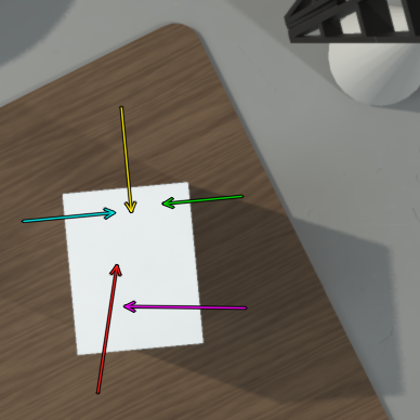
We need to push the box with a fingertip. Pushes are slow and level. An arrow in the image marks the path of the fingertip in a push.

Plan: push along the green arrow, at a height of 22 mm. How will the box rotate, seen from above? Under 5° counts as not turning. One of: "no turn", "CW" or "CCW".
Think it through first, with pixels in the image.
The push goes from [242, 196] to [163, 203].
In the image, it goes mostly left.
The center of mass is at [135, 263].
The push's line passes above the center of mass.
Pushing left, above the center of mass, turns it counterclockwise.
Answer: CCW
